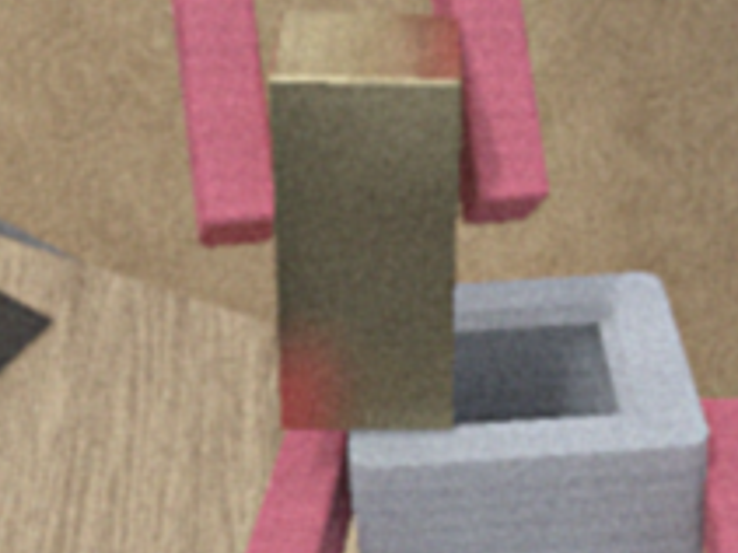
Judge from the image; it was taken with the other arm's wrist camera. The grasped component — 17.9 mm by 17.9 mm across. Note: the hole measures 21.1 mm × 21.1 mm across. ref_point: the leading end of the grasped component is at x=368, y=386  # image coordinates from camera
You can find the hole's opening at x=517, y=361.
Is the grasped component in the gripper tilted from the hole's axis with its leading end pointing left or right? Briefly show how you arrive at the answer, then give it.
Leading end at x=368, y=386
30 mm back along its center line: x=368, y=134
If it were straight, that would be at x=348, y=134
The difference has a component of 19.5 px right
At about 9.99 px/mm, that's 19.5 / 9.99 = 2.0 mm
Its rear end leans asin(2.0 / 30) = 4° that way, so its leading end points left
Answer: left
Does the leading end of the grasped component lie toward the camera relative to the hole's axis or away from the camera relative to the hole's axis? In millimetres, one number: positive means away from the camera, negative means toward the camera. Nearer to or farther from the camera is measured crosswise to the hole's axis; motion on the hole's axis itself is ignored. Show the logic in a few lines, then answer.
Leading end at x=368, y=386, hole at x=517, y=361
Gap along the axis ≈ 1.2 mm
Pushed straight in, it lands at x=369, y=396
Its miss has a component of 25.8 px toward the camera
Scale that way ≈ 4.76 px/mm
Offset = 25.8 / 4.76 = 5.4 mm
Answer: -5.4
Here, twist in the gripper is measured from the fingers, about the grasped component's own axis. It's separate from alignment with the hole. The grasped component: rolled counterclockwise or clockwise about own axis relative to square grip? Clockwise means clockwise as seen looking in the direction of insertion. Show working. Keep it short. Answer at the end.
Across its leading end, its midline runs from x=286, y=385 to x=451, y=387
Square in the fingers, that would run from x=286, y=395 to x=448, y=377
So it's rolled about 13° clockwise
Answer: clockwise
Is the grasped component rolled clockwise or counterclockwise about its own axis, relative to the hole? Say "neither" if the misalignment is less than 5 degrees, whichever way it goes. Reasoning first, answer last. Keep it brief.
Across its leading end, its midline runs from x=286, y=385 to x=451, y=387
Matched to the hole, that would run from x=286, y=387 to x=451, y=385
So it's rolled about 2° clockwise
Answer: neither
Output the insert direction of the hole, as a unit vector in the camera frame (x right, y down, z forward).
[0.01, 0.86, 0.51]
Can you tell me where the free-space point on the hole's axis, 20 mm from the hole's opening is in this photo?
x=512, y=202
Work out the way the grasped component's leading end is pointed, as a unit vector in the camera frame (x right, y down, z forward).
[-0.05, 0.86, 0.50]
